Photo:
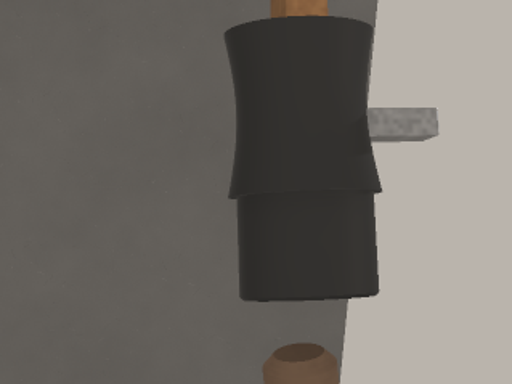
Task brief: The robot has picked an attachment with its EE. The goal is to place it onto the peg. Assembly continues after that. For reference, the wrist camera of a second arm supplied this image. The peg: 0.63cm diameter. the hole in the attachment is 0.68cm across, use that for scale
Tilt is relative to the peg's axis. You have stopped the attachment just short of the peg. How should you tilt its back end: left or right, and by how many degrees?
Left, 2.9°
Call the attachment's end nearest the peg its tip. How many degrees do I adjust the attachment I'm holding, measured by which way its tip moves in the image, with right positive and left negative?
2.9°
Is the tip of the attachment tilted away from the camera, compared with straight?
No
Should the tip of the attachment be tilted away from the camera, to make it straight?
Yes
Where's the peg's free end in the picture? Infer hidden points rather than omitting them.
[298, 352]
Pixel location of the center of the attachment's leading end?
[309, 297]
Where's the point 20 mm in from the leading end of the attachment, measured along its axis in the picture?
[299, 64]
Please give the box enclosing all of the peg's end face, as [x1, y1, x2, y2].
[273, 342, 324, 362]
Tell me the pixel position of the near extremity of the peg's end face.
[299, 361]
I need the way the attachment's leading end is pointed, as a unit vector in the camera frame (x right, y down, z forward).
[0.04, 0.98, -0.19]
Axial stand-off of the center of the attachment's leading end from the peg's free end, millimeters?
4.4 mm
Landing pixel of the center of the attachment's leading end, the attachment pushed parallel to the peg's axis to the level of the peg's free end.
[314, 349]
